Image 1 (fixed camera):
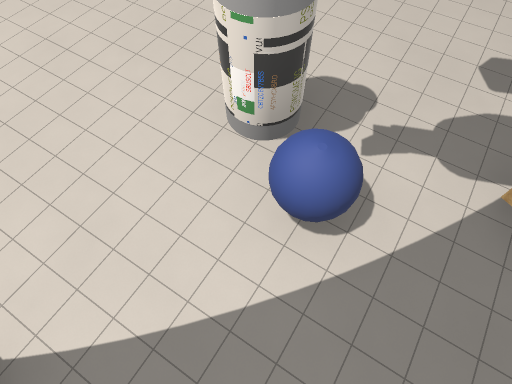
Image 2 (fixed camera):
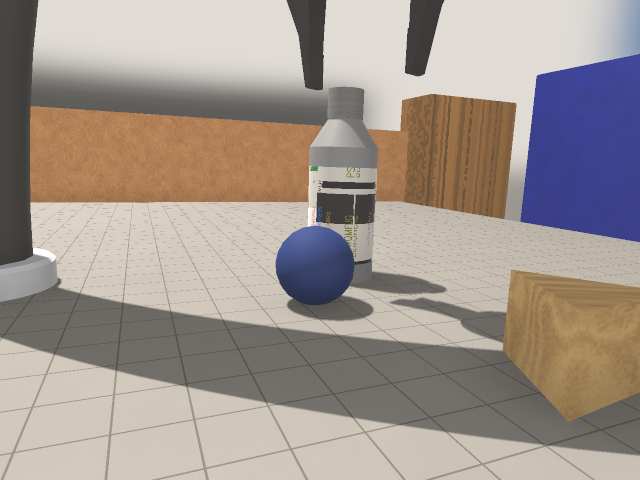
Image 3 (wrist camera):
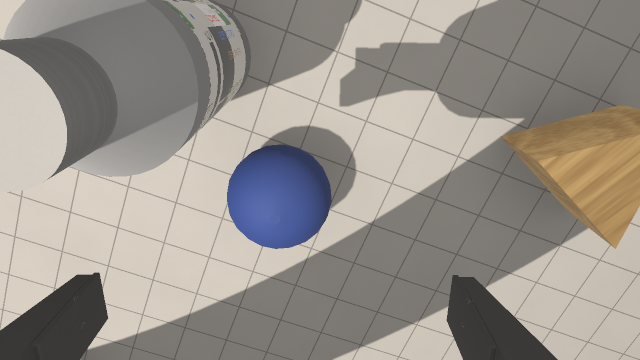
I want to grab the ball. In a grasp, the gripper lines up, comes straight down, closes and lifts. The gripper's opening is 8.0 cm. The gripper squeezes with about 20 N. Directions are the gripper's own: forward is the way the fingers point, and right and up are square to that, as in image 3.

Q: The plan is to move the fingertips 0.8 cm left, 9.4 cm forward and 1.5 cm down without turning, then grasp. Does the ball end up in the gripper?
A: No

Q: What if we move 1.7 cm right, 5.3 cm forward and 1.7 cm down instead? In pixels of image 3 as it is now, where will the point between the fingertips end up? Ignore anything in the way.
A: (338, 248)

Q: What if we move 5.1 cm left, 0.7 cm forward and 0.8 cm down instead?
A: (78, 304)
